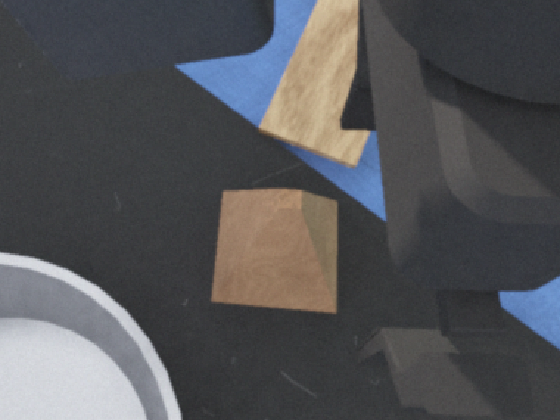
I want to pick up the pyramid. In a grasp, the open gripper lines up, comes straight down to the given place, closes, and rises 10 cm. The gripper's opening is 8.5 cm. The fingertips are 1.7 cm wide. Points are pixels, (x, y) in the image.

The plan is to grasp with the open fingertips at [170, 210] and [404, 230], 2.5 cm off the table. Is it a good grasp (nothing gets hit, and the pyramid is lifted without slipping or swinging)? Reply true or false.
true
